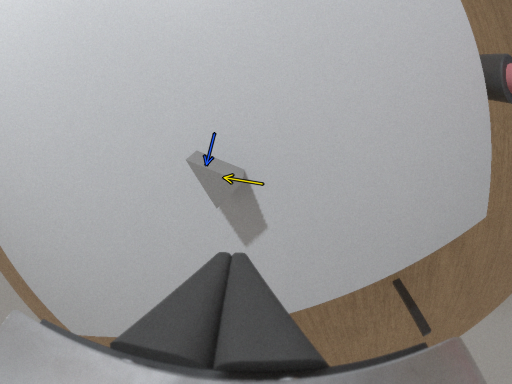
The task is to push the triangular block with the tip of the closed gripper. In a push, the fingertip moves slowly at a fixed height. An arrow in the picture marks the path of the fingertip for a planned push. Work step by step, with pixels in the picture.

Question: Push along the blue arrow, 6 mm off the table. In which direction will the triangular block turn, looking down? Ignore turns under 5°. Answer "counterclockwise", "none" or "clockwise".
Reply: Center of mass: [218, 177]
Path: [214, 133] to [206, 164]
Looking along the push, its line passes 17 mm right of the center of mass.
Pushing on the right turns it counterclockwise.
Answer: counterclockwise
